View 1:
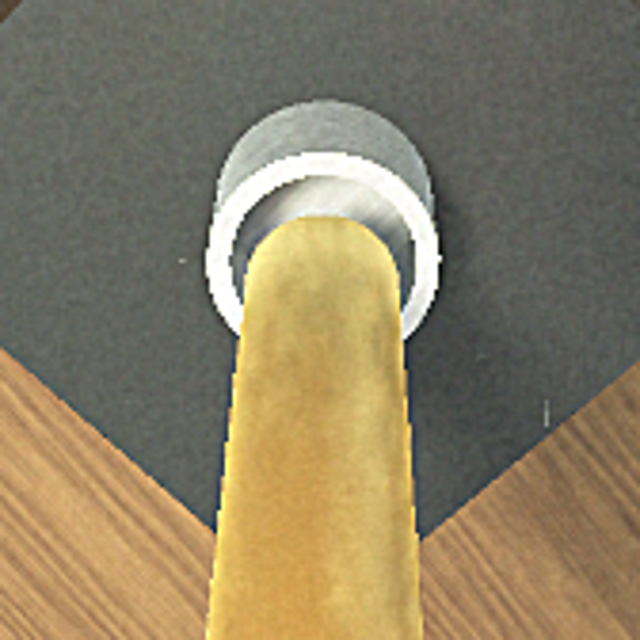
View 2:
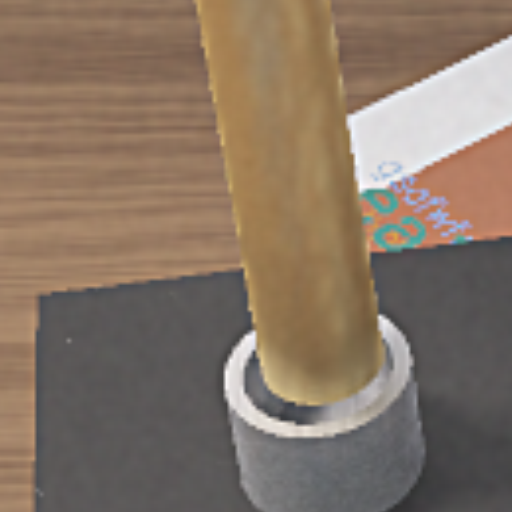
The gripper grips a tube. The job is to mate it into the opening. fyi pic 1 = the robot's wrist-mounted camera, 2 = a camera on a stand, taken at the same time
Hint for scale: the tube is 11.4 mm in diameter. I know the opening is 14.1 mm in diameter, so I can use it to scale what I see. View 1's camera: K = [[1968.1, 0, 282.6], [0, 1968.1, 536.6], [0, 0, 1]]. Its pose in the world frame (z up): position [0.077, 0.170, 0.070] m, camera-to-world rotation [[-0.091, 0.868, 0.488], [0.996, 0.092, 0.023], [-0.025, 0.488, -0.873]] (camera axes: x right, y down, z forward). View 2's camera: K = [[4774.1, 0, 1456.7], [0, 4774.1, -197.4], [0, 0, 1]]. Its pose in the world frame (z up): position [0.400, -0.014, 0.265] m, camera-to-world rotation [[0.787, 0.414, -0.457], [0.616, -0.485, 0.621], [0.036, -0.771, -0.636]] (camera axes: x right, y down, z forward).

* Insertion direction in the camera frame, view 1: [0.02, -0.49, 0.87]
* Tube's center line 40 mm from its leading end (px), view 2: [271, 47]
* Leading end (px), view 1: [321, 287]
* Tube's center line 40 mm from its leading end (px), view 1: [316, 555]
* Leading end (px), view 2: [323, 360]
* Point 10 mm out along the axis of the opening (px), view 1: [322, 317]
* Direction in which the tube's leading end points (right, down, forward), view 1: [0.02, -0.49, 0.87]
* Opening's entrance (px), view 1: [323, 264]
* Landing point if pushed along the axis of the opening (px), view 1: [322, 277]
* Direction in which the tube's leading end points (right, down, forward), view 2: [-0.04, 0.77, 0.64]
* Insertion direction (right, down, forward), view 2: [-0.04, 0.77, 0.64]
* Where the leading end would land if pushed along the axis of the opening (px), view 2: [325, 375]
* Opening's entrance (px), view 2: [317, 370]

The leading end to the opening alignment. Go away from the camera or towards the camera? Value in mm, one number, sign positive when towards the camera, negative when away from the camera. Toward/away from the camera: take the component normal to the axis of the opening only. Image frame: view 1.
1.0

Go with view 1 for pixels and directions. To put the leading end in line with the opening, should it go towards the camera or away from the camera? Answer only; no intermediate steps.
Towards
